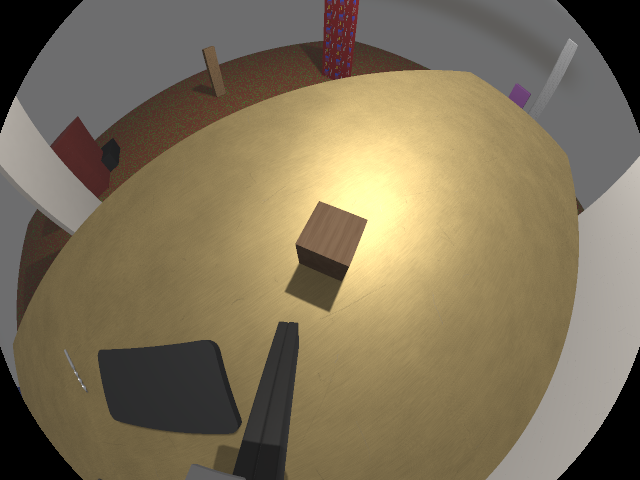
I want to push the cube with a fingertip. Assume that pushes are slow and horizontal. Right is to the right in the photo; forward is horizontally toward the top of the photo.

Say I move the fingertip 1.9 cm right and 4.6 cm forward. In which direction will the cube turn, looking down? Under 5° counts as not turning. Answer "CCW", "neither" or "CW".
neither

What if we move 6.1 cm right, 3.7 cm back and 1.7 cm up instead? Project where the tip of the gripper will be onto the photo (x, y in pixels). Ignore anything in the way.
(397, 393)

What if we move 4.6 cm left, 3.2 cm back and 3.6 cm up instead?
(188, 383)
